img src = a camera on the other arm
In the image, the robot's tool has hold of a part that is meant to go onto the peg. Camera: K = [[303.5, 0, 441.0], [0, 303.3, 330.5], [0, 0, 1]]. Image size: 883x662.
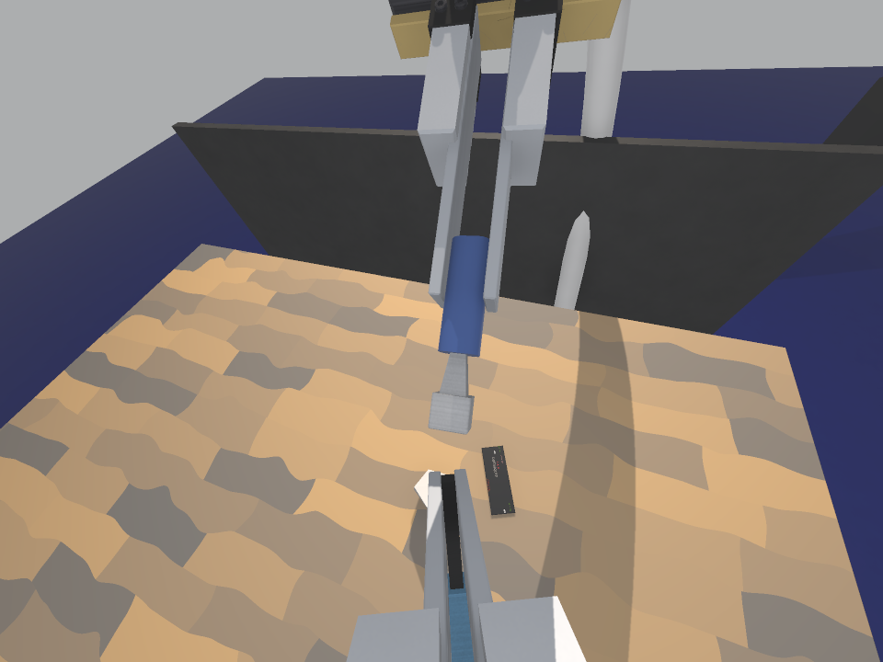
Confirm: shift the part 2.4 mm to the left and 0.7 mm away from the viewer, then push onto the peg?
Not yet. Swing the part's rear end 11.8° to the left and 12.1° toward the viewer, pivoting on its leading end. Roll it 13.2° anticlockwise, as seen from its rear end. Then make that move, and guide it straight on.
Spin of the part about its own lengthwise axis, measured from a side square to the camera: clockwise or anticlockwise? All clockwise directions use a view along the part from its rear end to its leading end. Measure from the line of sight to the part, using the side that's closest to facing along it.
clockwise
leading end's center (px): [450, 428]
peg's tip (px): [447, 478]
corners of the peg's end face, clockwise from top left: [440, 475], [454, 473], [455, 481], [441, 482]
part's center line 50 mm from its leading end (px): [465, 296]
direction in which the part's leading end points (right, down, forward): [-0.13, 0.98, -0.13]
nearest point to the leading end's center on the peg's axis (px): [443, 428]
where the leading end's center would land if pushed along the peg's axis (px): [454, 478]
